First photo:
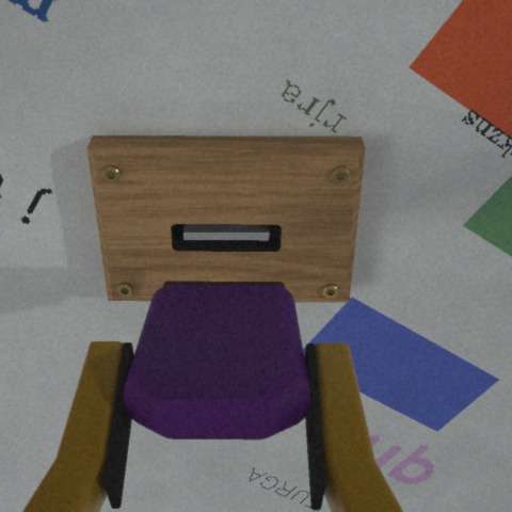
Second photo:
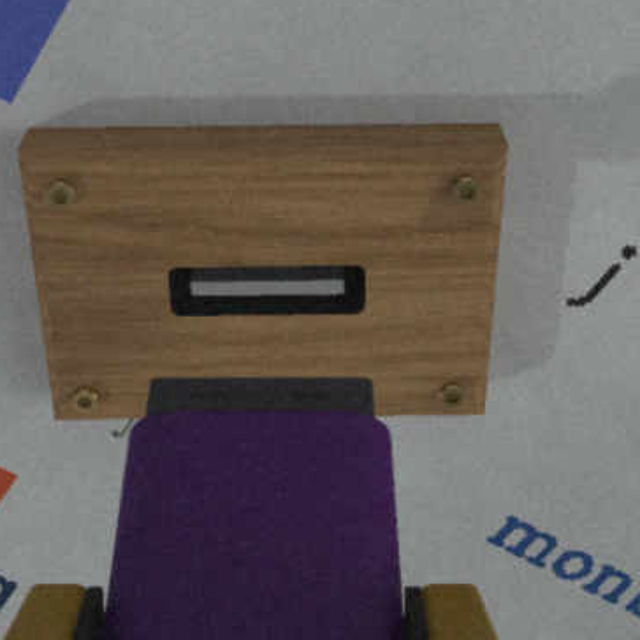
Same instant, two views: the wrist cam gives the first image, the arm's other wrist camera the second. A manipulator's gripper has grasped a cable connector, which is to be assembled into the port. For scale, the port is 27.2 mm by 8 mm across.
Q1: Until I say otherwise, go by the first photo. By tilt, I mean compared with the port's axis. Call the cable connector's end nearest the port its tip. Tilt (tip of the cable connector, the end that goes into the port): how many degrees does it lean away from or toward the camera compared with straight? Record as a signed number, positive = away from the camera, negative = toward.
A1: 14°
